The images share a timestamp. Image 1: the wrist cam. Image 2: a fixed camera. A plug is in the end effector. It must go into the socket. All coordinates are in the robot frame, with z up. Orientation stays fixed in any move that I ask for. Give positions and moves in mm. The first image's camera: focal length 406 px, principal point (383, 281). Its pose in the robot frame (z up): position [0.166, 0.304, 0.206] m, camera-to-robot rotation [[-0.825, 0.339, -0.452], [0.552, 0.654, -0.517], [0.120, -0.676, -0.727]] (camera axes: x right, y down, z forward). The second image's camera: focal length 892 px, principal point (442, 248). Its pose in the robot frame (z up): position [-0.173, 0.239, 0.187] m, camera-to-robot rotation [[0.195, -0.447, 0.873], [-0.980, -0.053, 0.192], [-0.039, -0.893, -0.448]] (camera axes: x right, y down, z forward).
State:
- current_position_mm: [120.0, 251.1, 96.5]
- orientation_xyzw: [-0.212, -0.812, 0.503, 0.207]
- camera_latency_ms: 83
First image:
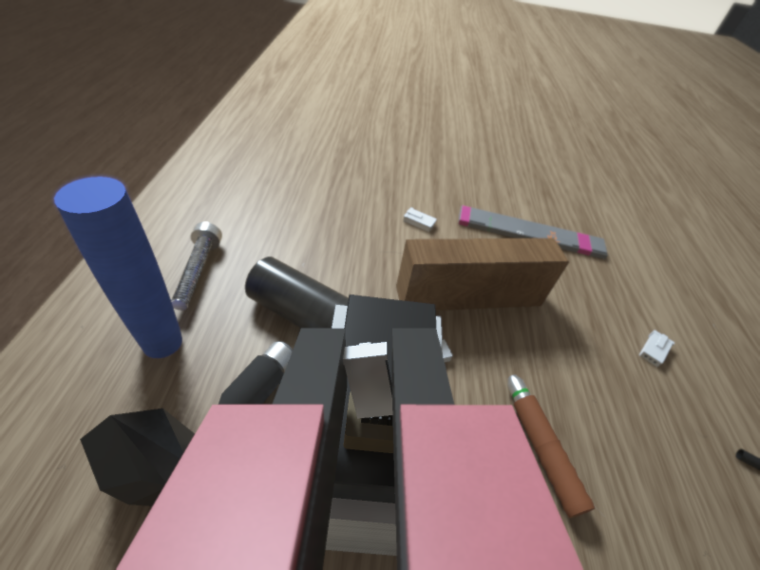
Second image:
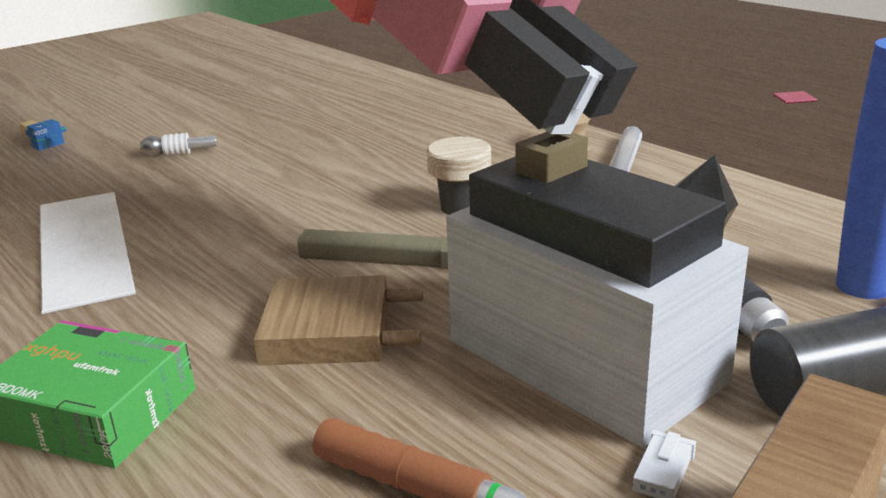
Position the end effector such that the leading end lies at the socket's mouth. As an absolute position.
[118.6, 252.1, 93.2]

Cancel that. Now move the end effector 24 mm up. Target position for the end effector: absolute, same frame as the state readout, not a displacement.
[120.0, 251.1, 120.5]
